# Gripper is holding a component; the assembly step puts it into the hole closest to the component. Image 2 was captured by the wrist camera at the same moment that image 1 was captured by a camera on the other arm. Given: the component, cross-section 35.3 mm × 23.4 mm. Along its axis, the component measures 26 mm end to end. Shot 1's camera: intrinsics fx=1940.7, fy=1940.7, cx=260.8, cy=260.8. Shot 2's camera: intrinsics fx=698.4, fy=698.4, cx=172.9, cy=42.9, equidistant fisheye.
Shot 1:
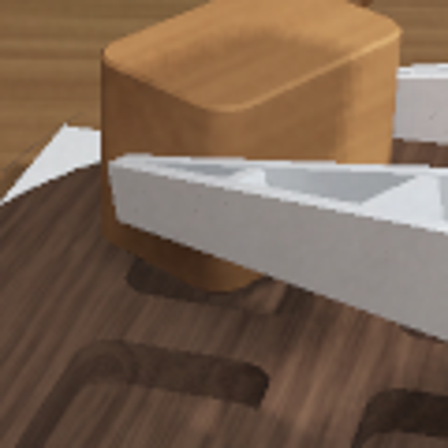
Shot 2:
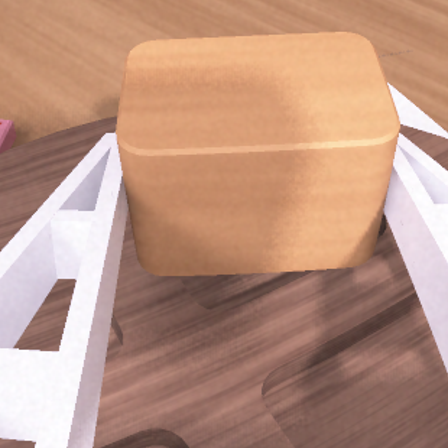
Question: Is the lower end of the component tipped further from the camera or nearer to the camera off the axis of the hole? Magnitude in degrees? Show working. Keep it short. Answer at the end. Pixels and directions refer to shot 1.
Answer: Lower end at (246, 217)
20 mm back along its center line: (252, 79)
If it were straight, that would be at (254, 76)
The difference has a component of 3.3 px nearer to the camera
At about 3.12 px/mm, that's 3.3 / 3.12 = 1.1 mm
Its rear end leans asin(1.1 / 20) = 3° that way, so its lower end points further from the camera
Final answer: Further, 3°

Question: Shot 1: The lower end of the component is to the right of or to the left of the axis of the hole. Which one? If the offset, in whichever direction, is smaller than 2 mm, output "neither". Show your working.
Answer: Lower end at (246, 217), hole at (241, 241)
Gap along the axis ≈ 5.9 mm
Pushed straight in, it lands at (244, 257)
Its miss has a component of 3.7 px to the right
Scale that way ≈ 7.51 px/mm
Offset = 3.7 / 7.51 = 0.5 mm
Final answer: neither

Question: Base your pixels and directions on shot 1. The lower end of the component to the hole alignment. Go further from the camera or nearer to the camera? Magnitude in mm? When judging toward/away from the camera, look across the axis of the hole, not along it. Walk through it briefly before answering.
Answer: Shot 1: lower end at (246, 217), hole at (241, 241)
Shot 2: lower end at (253, 213), hole at (268, 222)
Let g be the gap along the axis, d the offset away from shot 1's camera, and s the offset to the right in shot 1
s ≈ 0.5 mm
In shot 1 it looks 3.2 mm out along the axis: 0.88 g + 0.47 d = 3.2
In shot 2 it looks -2.5 mm across the axis (right is positive): 0.65 d + 0.76 s = -2.5
Solving: g = 6.0 mm, d = -4.4 mm
Final answer: Further, 4.4 mm

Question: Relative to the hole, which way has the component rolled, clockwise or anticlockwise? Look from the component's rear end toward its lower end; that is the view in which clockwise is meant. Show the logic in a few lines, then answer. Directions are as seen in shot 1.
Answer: Across its lower end, its midline runs from (184, 187) to (311, 249)
Matched to the hole, that would run from (164, 204) to (330, 230)
So it's rolled about 28° clockwise
Final answer: Clockwise

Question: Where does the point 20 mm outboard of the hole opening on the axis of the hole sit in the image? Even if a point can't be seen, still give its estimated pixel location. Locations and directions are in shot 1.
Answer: (248, 105)

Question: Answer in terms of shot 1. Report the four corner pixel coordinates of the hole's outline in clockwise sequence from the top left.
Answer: (191, 173), (355, 198), (299, 320), (116, 289)

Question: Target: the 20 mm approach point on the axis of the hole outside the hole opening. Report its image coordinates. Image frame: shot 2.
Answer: (278, 131)

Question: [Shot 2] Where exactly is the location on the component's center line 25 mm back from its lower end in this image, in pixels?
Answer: (255, 89)

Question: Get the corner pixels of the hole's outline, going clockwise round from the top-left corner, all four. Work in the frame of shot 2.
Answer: (138, 213), (315, 144), (398, 227), (207, 320)

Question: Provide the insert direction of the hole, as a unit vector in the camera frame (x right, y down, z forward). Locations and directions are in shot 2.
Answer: [0.02, 0.83, 0.56]

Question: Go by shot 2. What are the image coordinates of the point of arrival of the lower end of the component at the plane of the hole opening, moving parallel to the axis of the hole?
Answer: (251, 238)
